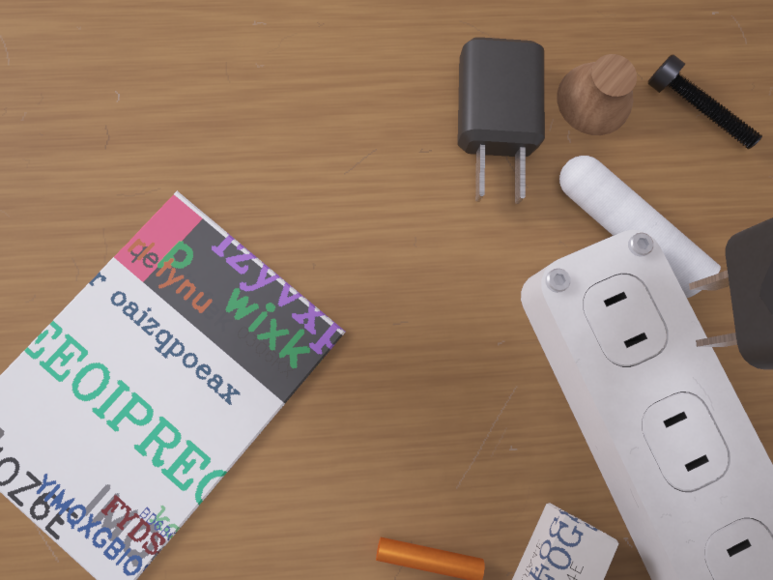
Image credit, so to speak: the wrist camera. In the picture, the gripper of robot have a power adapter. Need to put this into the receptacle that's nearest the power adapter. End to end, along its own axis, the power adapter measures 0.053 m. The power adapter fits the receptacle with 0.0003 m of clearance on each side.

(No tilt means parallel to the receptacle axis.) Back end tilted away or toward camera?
away
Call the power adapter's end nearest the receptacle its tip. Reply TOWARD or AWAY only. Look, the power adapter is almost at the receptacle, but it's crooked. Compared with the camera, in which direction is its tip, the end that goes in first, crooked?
TOWARD
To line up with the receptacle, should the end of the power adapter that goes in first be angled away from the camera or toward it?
away
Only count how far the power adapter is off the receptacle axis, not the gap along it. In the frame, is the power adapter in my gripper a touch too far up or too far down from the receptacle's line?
down
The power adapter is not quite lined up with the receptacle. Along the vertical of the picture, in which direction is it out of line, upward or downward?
Downward
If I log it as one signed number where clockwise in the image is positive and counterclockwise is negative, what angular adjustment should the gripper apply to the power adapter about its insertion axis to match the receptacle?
-23°
